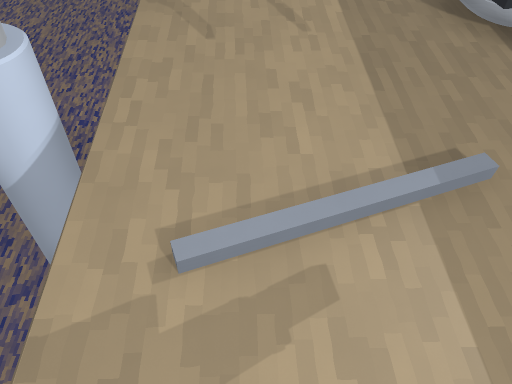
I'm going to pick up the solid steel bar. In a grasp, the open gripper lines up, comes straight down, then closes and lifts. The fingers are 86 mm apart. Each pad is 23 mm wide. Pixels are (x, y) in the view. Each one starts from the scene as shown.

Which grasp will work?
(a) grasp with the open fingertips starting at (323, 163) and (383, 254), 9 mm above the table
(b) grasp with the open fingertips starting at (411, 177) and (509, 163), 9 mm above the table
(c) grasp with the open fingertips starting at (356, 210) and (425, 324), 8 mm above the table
(a)

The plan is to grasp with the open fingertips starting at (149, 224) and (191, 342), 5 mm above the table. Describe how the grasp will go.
It swings in the fingers, since they grip too far from its center of mass.

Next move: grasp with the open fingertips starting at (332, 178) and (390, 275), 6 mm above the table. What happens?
It's held firmly, and lifts cleanly.

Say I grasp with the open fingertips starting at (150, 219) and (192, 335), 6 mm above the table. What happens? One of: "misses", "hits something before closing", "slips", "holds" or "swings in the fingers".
swings in the fingers

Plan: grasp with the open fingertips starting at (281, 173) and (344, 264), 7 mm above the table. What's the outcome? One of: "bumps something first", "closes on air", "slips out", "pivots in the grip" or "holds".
holds
